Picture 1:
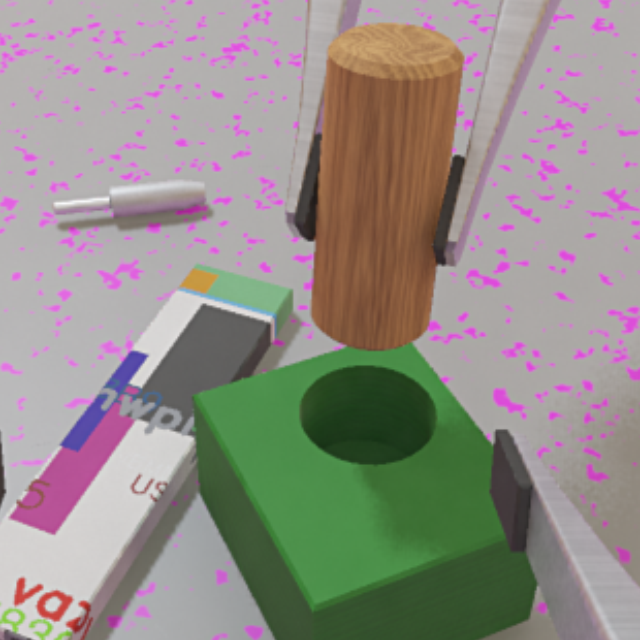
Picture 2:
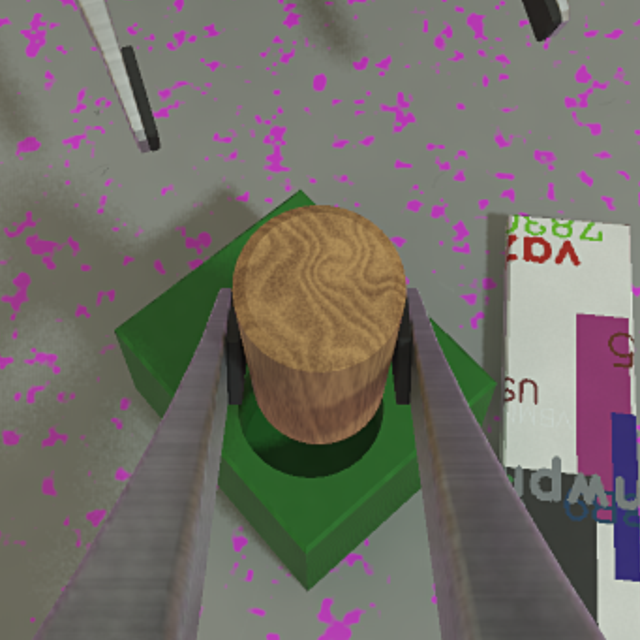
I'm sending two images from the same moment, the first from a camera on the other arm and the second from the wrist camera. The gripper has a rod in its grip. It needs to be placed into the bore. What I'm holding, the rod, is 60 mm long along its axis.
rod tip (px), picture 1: (369, 322)
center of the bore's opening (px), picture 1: (367, 413)
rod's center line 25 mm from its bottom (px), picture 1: (379, 215)
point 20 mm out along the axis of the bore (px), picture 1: (372, 345)
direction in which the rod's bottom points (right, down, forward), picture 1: [-0.02, 0.83, 0.56]
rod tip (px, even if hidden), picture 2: (318, 379)
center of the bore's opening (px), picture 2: (310, 405)
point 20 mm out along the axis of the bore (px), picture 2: (310, 369)
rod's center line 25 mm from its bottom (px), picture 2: (319, 345)
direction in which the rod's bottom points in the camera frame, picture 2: [0.00, 0.38, 0.93]
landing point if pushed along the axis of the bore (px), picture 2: (318, 421)
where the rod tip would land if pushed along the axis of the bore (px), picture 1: (364, 400)
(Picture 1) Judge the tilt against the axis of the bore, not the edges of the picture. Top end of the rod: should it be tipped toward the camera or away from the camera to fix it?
toward
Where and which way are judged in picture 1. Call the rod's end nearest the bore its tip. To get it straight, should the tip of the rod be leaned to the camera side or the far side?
Lean it 8° to the far side.
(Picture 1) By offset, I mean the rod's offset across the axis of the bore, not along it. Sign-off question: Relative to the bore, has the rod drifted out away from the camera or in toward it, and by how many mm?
Out away from the camera, 3.6 mm
